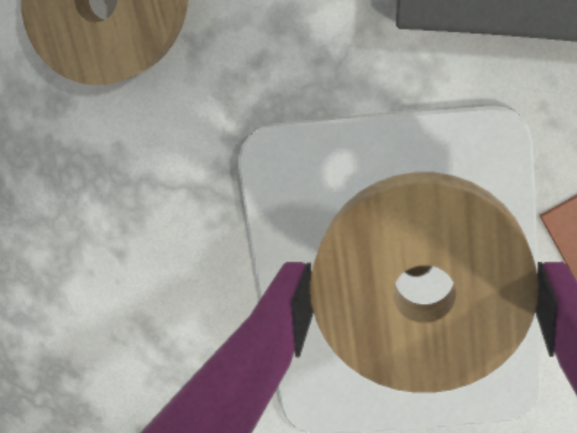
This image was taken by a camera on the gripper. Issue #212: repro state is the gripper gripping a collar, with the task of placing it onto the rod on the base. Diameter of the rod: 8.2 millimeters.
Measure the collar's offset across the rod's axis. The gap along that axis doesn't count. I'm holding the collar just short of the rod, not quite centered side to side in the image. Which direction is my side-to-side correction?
Leftward.
